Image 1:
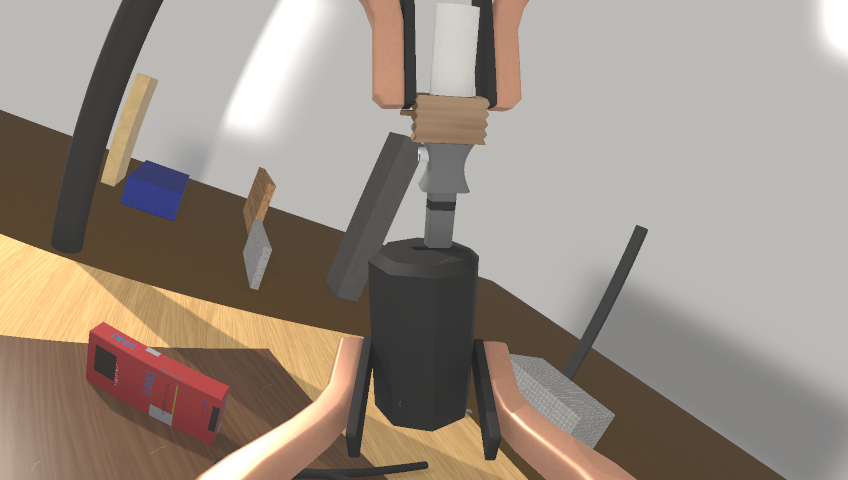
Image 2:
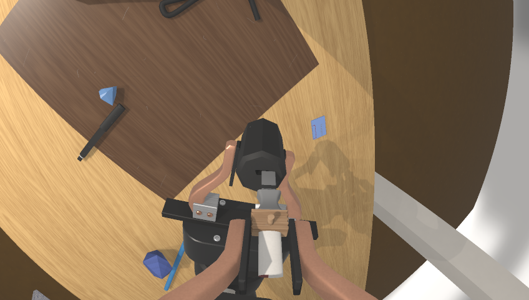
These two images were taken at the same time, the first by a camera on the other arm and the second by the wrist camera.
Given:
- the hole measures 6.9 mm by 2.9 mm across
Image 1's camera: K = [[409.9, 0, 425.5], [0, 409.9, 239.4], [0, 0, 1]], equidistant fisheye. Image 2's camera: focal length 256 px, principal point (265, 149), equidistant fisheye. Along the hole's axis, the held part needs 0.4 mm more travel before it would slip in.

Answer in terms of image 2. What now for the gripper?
Swing the held part's back end 10° to the near side, pivoting on its tip. Shift the held part 3.0 mm left. Then slide it straight in.
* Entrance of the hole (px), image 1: (425, 248)
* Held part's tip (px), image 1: (438, 245)
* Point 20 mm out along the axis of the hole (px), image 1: (427, 160)
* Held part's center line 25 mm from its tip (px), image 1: (447, 138)
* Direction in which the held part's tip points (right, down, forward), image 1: [-0.07, 0.90, 0.43]
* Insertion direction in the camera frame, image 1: [-0.01, 0.96, 0.27]
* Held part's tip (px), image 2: (268, 173)
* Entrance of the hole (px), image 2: (262, 172)
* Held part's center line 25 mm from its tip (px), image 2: (269, 214)
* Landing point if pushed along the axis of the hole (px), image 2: (268, 172)
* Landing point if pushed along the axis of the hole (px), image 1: (438, 247)

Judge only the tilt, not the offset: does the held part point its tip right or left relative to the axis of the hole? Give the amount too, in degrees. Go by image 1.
3° left

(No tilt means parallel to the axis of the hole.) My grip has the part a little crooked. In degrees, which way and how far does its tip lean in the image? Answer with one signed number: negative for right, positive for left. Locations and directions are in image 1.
3°
